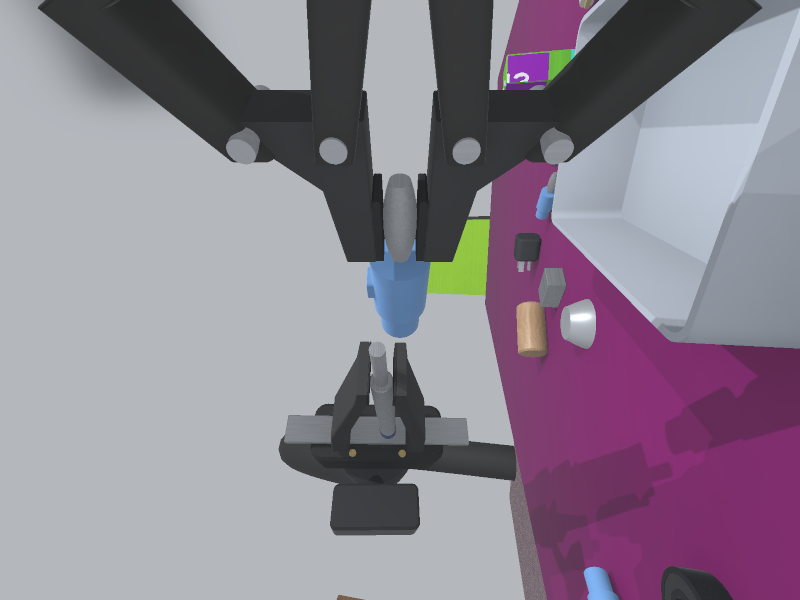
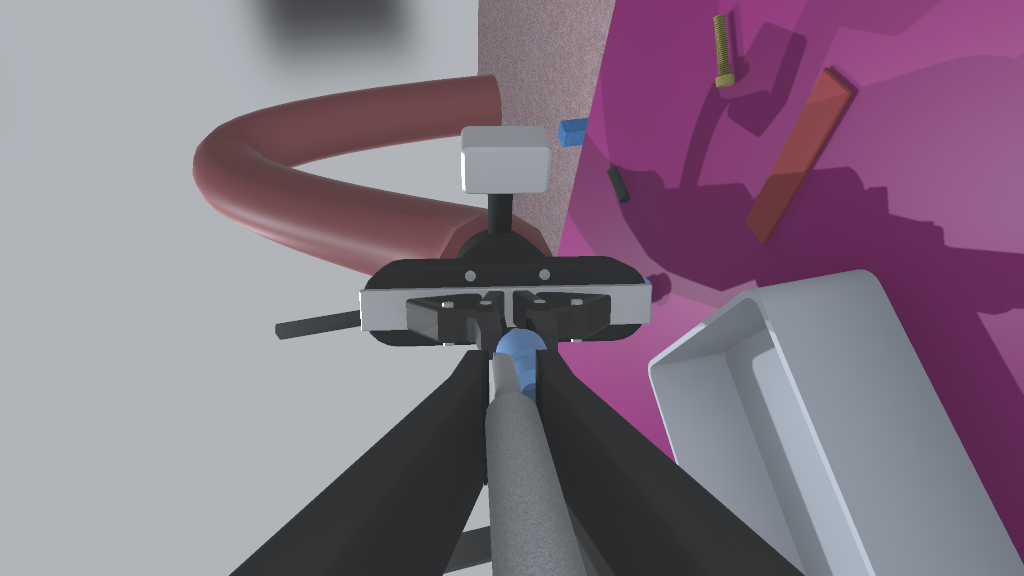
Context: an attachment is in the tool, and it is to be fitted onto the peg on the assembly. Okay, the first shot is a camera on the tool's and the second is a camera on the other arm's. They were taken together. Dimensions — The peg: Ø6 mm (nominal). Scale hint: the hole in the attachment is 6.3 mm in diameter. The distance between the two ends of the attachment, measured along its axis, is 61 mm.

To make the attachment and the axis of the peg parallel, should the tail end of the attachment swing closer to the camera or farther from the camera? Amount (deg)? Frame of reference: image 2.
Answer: 0°
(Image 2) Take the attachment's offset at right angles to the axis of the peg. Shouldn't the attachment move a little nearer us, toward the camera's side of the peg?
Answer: Yes
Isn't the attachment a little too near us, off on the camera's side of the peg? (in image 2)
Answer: No
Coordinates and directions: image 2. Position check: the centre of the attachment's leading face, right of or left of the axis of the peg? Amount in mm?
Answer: 5.9 mm right
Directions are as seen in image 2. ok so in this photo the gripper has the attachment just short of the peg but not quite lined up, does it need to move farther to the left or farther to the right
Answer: farther to the left
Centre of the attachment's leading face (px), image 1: [400, 321]
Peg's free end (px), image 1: [377, 349]
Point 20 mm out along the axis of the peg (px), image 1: [373, 322]
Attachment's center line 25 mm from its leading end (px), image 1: [400, 281]
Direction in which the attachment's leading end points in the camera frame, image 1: [0.00, 0.54, 0.84]
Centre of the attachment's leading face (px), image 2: [533, 394]
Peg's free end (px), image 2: [502, 364]
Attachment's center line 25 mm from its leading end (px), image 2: [524, 364]
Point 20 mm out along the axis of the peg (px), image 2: [499, 342]
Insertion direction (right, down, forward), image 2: [0.07, 0.16, -0.98]
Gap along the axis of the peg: 3.2 mm
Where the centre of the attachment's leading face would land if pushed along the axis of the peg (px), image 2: [534, 398]
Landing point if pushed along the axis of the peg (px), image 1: [400, 325]
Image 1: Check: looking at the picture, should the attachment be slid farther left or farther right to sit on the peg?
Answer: Farther left
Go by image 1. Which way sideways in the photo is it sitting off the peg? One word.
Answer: right
